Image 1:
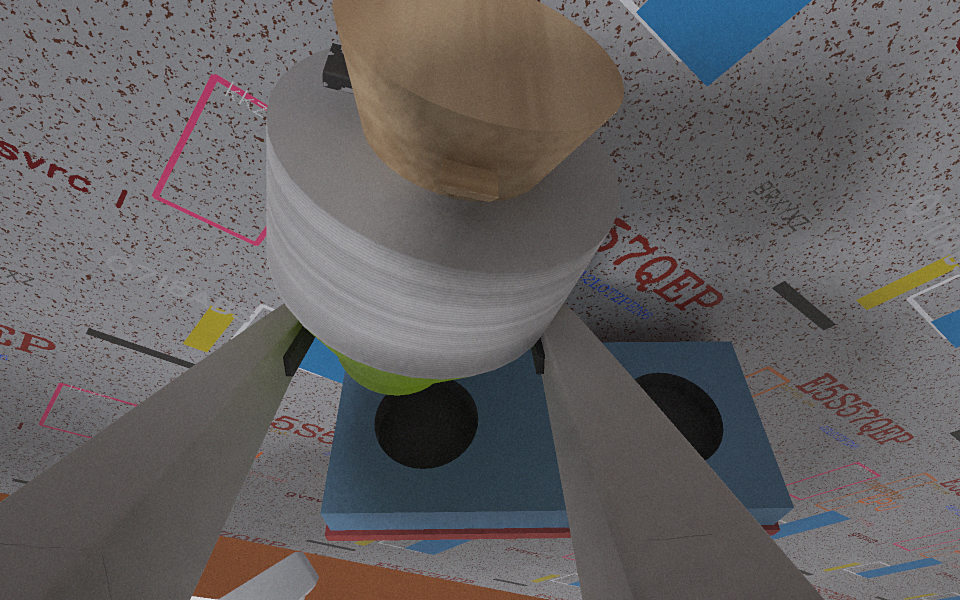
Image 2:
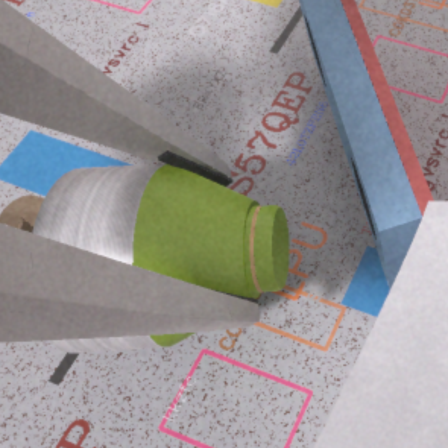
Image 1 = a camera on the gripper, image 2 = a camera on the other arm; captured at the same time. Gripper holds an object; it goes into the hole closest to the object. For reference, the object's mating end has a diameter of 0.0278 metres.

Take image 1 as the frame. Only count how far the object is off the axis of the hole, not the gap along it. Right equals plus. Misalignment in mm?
-5 mm

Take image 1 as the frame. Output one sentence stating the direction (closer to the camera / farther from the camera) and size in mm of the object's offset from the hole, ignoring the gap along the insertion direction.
The object is 5 mm farther from the camera.

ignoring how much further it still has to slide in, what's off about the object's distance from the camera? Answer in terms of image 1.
it's too far

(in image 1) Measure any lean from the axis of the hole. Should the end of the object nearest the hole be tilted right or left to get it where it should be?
right

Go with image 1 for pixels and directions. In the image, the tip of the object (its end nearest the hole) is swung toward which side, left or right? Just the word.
left

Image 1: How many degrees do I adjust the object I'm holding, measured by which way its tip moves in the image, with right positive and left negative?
16°

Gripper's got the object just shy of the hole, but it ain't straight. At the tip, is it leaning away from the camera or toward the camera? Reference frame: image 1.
Away
